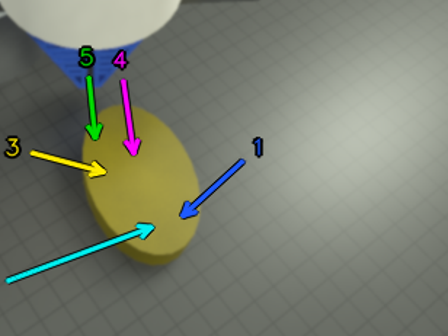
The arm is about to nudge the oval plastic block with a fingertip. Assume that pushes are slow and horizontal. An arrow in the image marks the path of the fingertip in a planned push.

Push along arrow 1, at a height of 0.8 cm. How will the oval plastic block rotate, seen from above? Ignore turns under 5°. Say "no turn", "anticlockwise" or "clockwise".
clockwise
